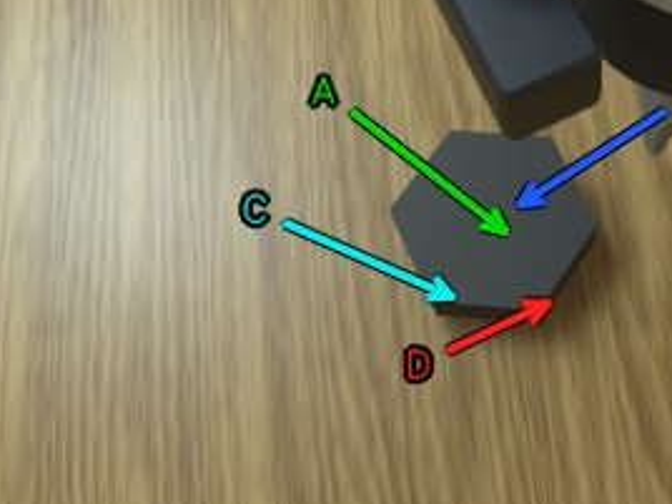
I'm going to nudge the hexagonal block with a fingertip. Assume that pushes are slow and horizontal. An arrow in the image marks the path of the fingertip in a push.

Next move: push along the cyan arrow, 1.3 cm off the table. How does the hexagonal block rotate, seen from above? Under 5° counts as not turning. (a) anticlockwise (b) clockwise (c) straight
a
